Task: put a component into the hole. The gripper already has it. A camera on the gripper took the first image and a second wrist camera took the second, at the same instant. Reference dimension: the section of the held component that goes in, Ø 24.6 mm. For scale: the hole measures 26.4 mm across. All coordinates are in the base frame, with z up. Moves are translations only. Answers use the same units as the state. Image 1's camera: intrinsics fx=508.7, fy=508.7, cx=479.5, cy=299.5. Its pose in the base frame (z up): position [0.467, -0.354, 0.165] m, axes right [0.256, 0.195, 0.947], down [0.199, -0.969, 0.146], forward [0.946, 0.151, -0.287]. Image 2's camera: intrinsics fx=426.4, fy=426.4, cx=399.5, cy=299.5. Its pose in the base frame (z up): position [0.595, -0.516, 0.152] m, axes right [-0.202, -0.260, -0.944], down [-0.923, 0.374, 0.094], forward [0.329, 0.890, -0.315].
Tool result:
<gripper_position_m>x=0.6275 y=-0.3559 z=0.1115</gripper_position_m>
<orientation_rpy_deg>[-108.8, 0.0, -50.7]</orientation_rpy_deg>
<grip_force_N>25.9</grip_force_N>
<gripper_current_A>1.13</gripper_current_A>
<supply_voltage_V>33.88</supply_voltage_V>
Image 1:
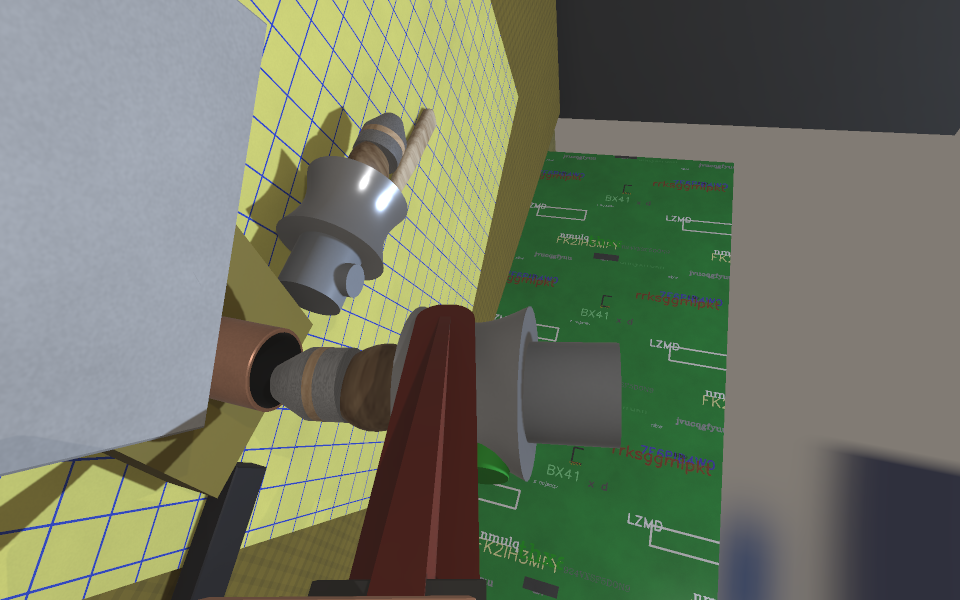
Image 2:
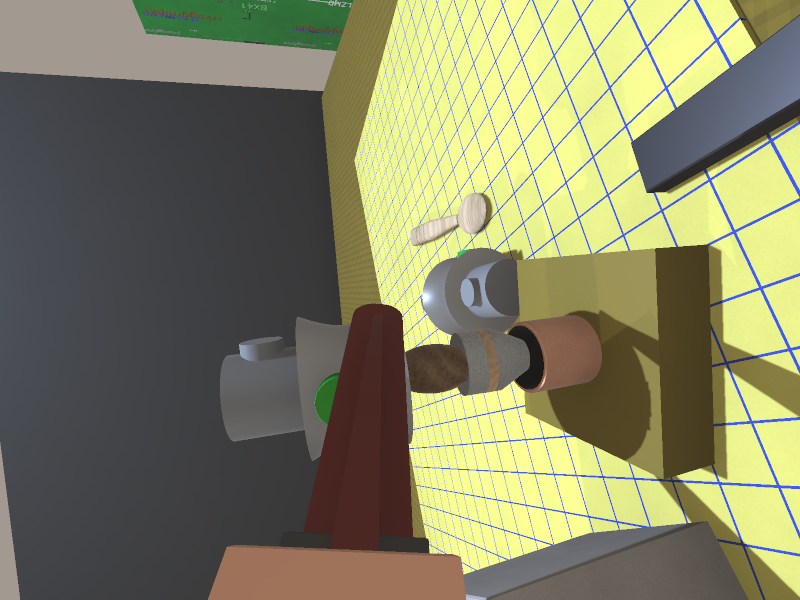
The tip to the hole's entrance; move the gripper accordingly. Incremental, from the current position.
x=-0.0004 y=0.0038 z=-0.0023
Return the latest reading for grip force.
25.9 N
